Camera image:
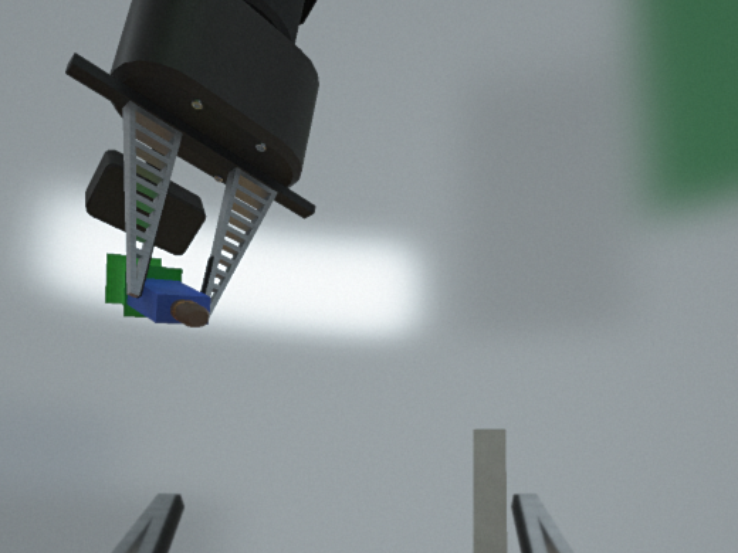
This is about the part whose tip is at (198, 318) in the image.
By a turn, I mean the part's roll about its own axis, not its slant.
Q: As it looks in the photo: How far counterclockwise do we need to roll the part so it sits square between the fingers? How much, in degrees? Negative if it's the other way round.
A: -19
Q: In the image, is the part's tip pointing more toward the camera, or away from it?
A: Toward
